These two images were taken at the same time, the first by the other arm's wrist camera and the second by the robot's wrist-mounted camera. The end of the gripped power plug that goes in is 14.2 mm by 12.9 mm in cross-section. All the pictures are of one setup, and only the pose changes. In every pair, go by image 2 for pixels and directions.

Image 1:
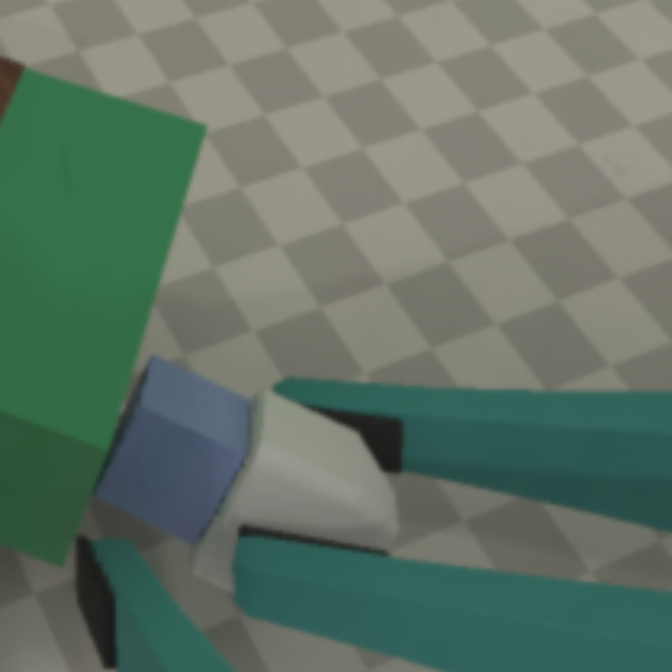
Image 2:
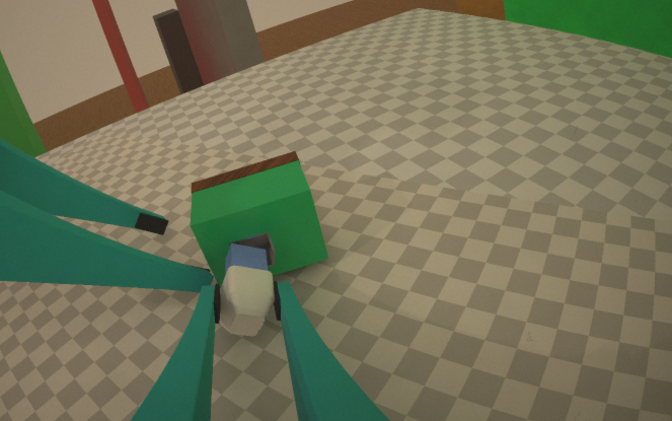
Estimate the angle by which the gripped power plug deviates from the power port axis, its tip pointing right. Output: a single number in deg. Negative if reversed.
+2.8
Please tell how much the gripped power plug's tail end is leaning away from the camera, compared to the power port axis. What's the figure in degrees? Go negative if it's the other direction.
+5.5
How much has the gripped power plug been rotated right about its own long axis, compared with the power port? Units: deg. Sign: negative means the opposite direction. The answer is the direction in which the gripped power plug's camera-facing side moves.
+32.9
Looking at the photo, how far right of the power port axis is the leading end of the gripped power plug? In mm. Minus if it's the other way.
-4.5
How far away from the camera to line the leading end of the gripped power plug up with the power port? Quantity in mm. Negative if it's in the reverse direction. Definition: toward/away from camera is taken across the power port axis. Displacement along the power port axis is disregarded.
-0.9
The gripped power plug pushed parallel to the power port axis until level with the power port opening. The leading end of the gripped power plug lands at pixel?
(242,257)
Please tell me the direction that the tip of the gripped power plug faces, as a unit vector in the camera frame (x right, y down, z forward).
[-0.06, -0.50, 0.86]

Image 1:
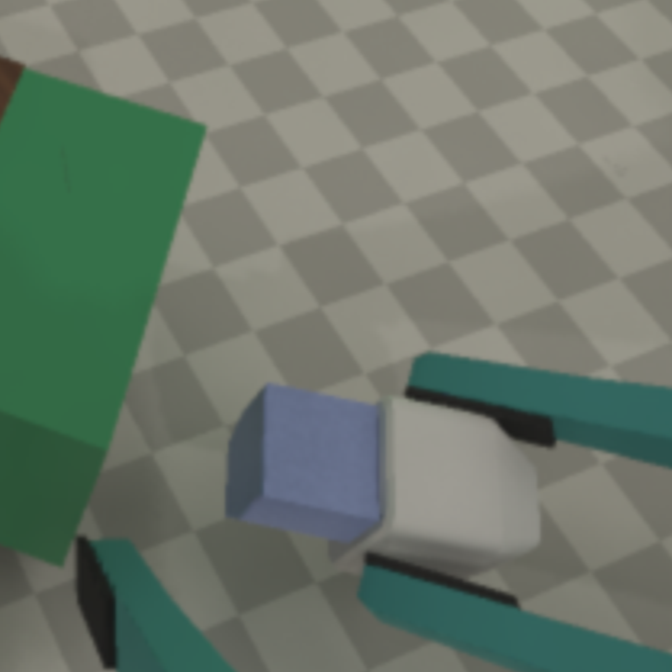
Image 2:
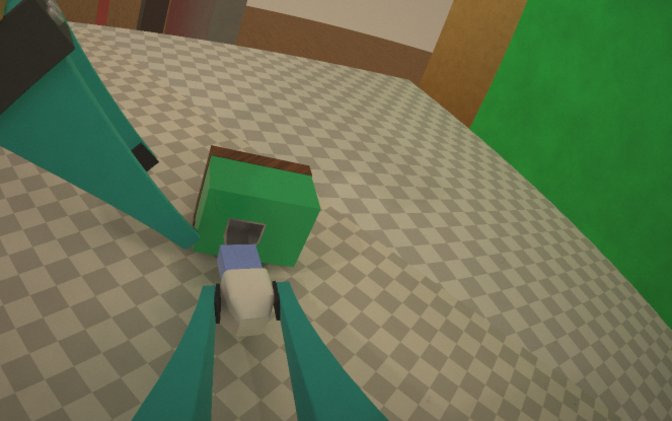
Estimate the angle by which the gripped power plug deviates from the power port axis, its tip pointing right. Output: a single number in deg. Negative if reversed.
-9.6
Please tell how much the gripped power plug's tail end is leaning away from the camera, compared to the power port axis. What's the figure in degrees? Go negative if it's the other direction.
+6.0
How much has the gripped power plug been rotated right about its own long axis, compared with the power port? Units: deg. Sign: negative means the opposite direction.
-4.5
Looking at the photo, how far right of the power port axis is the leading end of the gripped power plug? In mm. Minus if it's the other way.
-3.4
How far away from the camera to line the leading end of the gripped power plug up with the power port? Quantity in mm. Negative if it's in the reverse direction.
+3.4
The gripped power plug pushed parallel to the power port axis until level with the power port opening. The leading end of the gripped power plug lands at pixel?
(233,230)
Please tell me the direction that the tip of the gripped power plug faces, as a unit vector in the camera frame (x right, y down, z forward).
[-0.23, -0.57, 0.79]

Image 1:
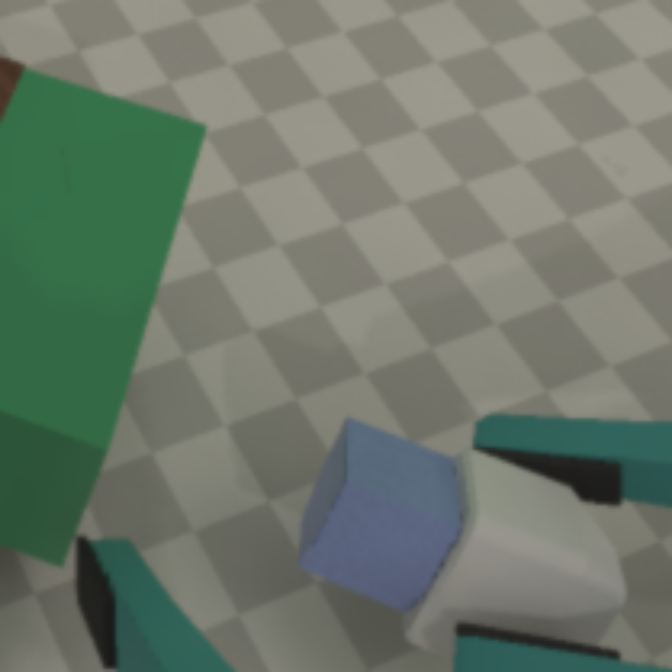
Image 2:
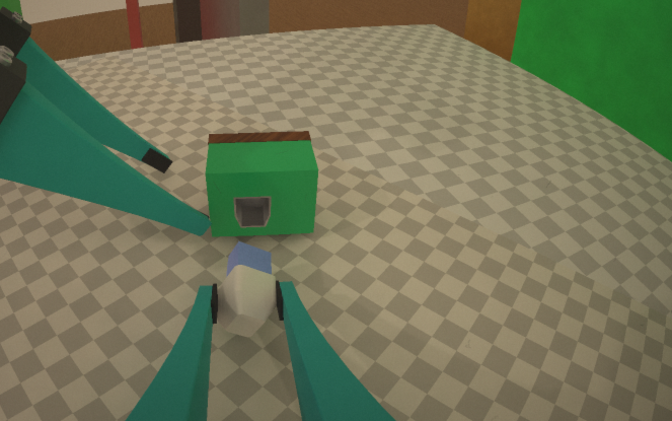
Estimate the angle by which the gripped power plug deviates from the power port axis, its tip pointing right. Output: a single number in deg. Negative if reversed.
+2.0
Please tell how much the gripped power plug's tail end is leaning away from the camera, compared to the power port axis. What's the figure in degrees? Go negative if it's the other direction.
+0.9
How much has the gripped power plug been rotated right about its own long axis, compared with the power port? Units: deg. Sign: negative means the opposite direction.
+28.4
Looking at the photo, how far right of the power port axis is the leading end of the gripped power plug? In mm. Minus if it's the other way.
-3.1
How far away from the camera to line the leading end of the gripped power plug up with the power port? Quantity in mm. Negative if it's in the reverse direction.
-1.6
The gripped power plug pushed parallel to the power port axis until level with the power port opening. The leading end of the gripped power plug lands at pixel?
(245,215)
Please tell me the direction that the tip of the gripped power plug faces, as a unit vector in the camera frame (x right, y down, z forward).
[-0.01, -0.52, 0.85]
